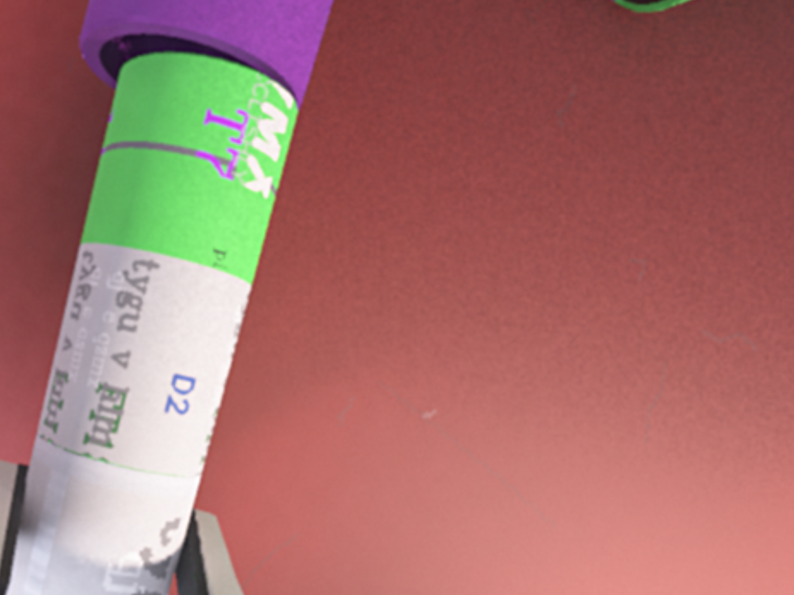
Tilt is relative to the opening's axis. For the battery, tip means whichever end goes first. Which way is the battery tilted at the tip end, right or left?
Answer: Left

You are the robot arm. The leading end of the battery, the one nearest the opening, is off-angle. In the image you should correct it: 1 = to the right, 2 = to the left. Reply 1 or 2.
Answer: 1

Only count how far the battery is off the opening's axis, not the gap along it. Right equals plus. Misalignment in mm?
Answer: 2.3 mm

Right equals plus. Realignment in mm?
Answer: -2.3 mm

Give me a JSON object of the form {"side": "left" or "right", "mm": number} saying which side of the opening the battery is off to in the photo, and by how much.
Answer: {"side": "right", "mm": 2.3}
